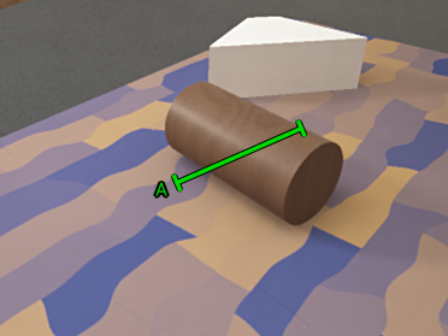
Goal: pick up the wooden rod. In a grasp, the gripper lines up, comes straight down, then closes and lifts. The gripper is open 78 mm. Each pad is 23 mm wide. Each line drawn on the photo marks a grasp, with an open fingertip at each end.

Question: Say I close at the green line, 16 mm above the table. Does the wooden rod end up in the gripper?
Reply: Yes
